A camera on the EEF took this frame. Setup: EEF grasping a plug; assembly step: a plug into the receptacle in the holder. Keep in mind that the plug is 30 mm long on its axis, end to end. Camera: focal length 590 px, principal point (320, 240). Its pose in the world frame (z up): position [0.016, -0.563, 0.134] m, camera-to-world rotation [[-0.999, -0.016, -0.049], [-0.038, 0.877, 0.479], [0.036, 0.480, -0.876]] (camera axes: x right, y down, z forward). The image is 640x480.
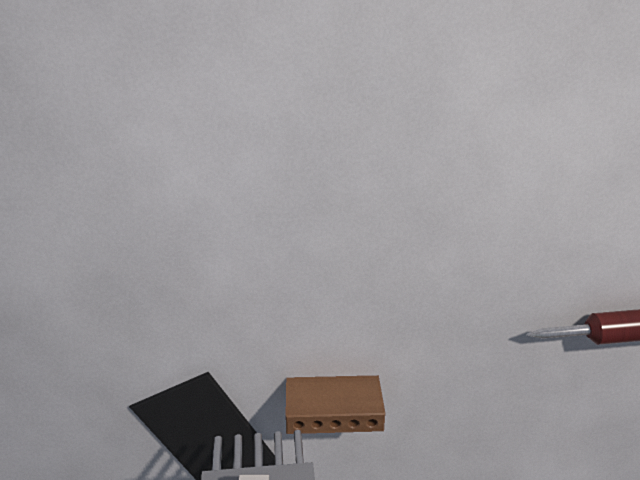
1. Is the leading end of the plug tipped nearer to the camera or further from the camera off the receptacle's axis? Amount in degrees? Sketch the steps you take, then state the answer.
If it were straight, the plug would be seen about 47° from end-on
It's seen about 51° from end-on
Its tail end leans 51 - 47 = 4° further from the camera, so its leading end points nearer to the camera
Answer: 4 degrees nearer
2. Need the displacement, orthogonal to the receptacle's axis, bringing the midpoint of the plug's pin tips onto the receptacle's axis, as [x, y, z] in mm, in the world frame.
[-20.8, 5.0, 0.0]
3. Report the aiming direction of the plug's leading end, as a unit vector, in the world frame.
[0.07, -0.06, -1.00]
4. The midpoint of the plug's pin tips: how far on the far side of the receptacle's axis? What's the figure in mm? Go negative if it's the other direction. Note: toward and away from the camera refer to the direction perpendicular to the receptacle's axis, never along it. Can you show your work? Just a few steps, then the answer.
Leading end at (258, 435), receptacle at (335, 424)
Gap along the axis ≈ 8.6 mm
Pushed straight in, it lands at (259, 411)
Its miss has a component of 14.6 px nearer to the camera
Scale that way ≈ 2.68 px/mm
Offset = 14.6 / 2.68 = 5.4 mm
Answer: -5.4
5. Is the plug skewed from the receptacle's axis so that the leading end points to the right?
No
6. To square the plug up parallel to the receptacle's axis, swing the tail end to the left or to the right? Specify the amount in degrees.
4 degrees left
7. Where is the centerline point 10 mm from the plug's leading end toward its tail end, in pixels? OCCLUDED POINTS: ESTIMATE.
(258, 469)
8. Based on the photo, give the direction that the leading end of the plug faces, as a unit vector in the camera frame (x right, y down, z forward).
[-0.10, -0.53, 0.84]
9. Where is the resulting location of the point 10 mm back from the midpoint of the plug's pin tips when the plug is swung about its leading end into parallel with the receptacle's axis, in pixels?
(255, 467)
